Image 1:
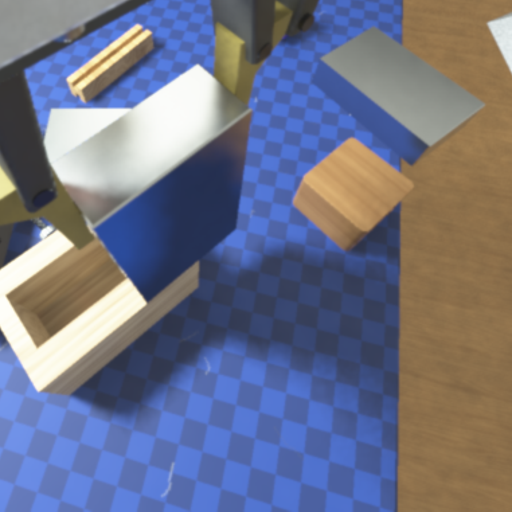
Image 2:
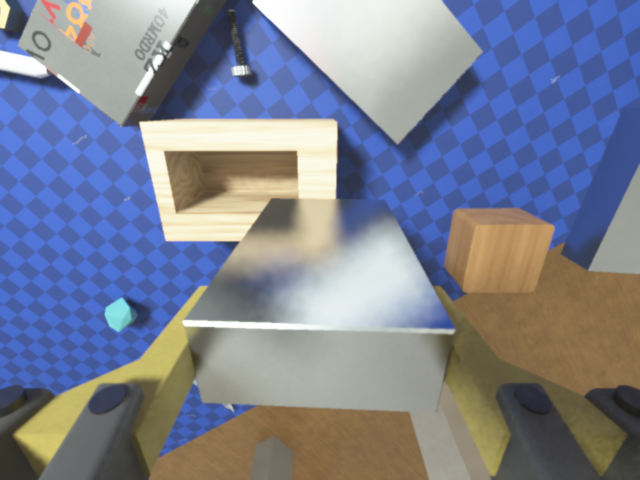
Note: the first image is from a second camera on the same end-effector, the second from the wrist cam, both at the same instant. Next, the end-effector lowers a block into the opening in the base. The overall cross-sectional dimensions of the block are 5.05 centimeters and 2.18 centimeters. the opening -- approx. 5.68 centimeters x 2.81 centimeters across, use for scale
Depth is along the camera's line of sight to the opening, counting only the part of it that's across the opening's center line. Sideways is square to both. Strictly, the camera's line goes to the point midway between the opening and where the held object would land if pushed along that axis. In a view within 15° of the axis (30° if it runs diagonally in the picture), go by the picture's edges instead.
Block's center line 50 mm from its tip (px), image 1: [165, 198]
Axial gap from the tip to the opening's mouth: 1.3 mm
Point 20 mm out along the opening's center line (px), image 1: [65, 263]
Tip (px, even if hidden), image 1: [177, 247]
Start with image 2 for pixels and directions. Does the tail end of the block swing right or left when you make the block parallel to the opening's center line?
Right
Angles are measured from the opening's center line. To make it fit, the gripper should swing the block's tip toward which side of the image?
Left
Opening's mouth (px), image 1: [78, 277]
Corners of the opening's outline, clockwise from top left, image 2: [163, 150], [297, 150], [299, 213], [175, 213]
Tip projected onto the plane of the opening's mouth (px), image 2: [327, 220]
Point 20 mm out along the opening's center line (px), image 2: [220, 195]
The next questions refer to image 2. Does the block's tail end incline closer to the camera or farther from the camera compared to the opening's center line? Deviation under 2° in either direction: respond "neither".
neither
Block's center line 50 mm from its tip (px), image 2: [323, 277]
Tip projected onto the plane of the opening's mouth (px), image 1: [177, 248]
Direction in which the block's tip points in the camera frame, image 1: [0.06, 0.45, 0.89]
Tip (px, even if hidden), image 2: [327, 221]
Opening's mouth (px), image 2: [234, 183]
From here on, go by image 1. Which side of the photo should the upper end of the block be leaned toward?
The right.
